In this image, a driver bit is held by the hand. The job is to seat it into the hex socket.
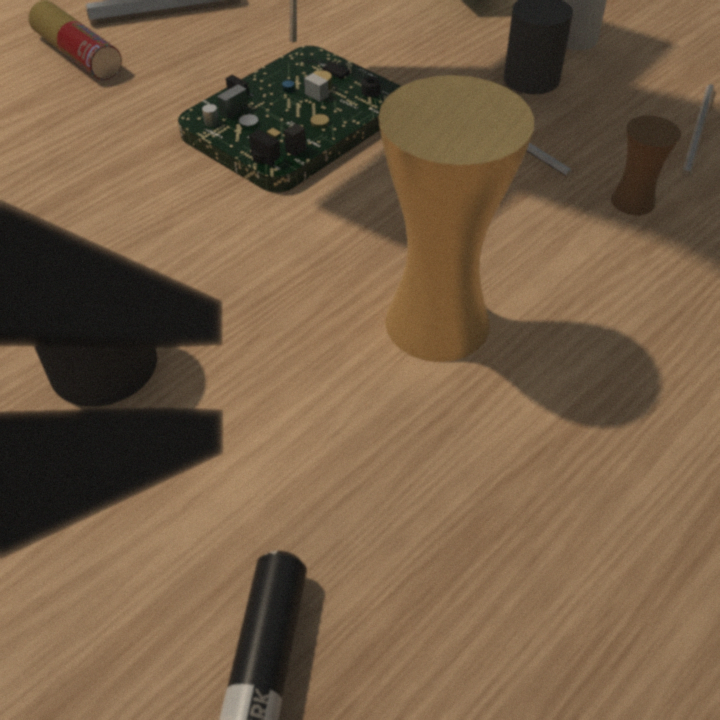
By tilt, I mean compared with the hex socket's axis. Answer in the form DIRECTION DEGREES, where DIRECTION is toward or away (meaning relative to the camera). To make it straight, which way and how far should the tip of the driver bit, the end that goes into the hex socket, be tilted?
away 4

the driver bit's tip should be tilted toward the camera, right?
no

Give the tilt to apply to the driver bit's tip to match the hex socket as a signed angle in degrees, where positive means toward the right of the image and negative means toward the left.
+4°

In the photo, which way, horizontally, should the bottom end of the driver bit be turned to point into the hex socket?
Right

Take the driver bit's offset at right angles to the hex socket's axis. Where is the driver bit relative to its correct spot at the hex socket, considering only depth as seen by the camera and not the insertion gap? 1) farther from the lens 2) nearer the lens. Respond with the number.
1

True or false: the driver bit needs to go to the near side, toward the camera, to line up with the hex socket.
True

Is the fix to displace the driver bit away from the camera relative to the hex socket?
No

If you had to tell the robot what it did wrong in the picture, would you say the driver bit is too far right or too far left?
I'd say it's too far left.

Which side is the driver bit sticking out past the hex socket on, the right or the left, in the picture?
left

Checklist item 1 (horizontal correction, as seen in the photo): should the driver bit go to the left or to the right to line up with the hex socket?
Right
